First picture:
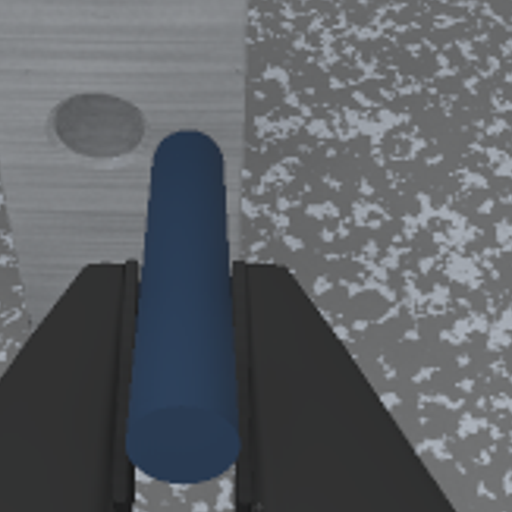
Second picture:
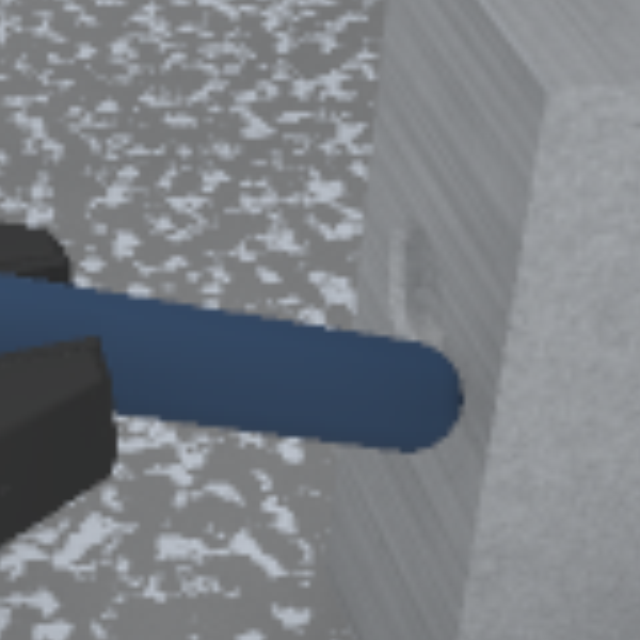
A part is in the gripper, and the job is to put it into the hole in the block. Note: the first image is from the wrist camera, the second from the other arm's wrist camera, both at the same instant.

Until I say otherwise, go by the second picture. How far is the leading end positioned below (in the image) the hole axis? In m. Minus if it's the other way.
0.0089

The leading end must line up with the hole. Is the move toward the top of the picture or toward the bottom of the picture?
up

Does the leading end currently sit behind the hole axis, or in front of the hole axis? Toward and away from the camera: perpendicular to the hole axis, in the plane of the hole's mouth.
in front

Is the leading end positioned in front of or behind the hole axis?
in front

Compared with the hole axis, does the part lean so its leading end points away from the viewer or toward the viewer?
away

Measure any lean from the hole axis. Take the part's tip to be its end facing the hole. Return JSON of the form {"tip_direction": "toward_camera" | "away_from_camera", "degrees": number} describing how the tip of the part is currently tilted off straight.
{"tip_direction": "away_from_camera", "degrees": 12}

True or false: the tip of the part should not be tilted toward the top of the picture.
False

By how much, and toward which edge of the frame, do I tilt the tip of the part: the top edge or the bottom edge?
14° toward the top edge
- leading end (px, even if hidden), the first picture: (188, 149)
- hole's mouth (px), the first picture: (98, 132)
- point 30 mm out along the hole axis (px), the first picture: (75, 329)
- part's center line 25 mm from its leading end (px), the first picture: (186, 255)
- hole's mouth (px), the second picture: (415, 296)
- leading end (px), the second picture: (453, 403)
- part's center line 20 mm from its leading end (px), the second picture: (224, 369)
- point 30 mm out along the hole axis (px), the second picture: (51, 340)
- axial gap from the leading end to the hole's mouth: 0.0004 m
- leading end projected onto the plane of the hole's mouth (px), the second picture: (458, 402)
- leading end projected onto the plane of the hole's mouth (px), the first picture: (188, 147)

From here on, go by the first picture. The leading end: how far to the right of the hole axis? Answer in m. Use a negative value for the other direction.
0.0112

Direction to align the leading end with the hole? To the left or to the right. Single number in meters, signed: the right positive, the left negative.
-0.0112
